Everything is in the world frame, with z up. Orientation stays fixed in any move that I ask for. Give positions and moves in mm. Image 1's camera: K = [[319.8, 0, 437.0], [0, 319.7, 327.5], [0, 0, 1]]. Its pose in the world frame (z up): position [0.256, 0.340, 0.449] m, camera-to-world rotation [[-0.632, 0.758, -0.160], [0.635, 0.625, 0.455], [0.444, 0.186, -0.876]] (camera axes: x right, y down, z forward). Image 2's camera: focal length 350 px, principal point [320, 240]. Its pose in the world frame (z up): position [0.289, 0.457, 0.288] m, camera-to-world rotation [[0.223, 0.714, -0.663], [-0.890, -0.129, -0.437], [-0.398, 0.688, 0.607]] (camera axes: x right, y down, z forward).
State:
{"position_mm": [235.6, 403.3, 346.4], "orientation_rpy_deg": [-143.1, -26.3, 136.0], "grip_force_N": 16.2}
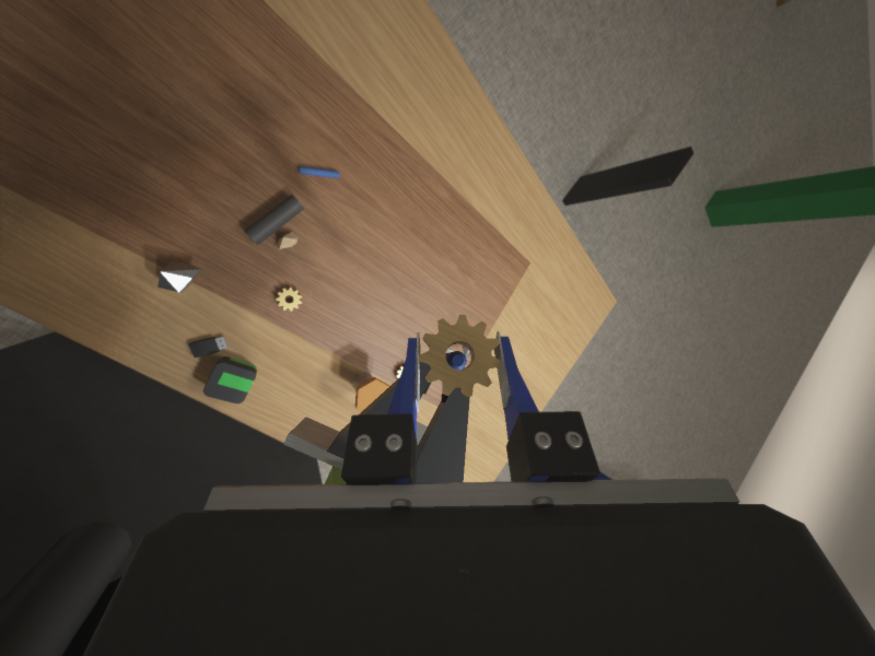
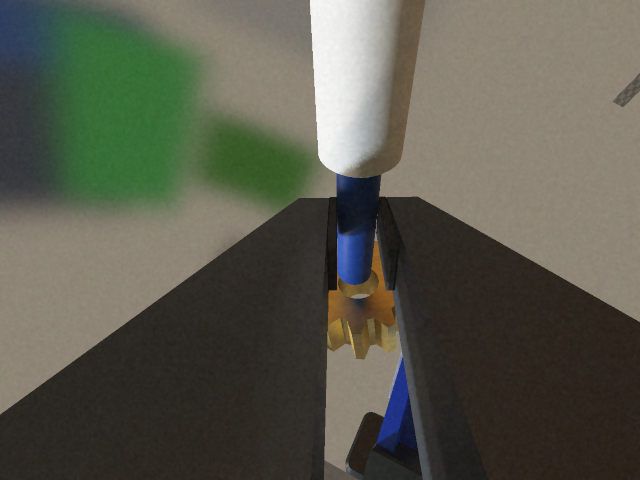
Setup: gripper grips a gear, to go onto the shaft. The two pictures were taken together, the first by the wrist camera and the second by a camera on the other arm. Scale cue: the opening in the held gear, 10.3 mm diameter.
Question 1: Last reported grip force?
16.2 N

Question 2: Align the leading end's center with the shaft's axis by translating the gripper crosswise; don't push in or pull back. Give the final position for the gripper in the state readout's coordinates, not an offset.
[236.2, 404.5, 347.0]
